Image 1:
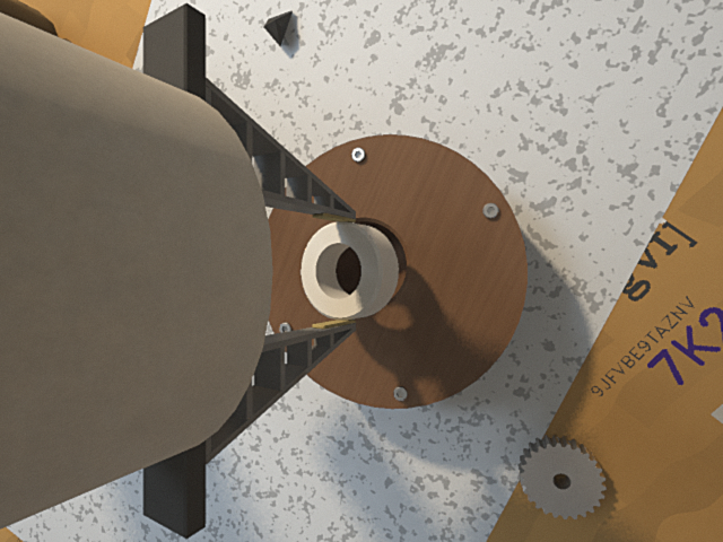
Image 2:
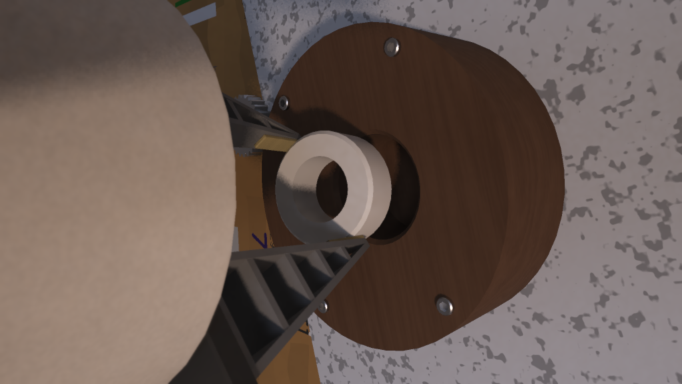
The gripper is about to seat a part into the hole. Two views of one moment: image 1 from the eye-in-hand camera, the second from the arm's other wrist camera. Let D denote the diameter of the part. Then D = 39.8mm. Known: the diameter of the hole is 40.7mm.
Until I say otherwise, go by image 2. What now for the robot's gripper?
Swing the part's tail end 4.3 degrees toward the bottom of the picture and 14.7 degrees to the far side, pivoting on its leading end. Shift the part 0.9 mm toward the bottom of the picture and 2.3 mm to the near side. Then guide it straight in.
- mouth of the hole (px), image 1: (362, 264)
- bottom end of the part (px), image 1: (357, 270)
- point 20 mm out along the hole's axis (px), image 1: (349, 267)
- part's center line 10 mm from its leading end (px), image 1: (344, 270)
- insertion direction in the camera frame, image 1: [0.28, -0.06, 0.96]
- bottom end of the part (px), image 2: (341, 189)
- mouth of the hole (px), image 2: (372, 187)
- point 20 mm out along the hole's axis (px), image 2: (335, 193)
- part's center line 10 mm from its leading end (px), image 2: (326, 189)
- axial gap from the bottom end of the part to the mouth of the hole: 14.3 mm
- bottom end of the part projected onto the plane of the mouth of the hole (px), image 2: (368, 185)
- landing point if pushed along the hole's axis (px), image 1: (366, 269)

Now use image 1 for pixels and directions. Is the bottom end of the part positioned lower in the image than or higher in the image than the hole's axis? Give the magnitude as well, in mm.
2.2 mm lower
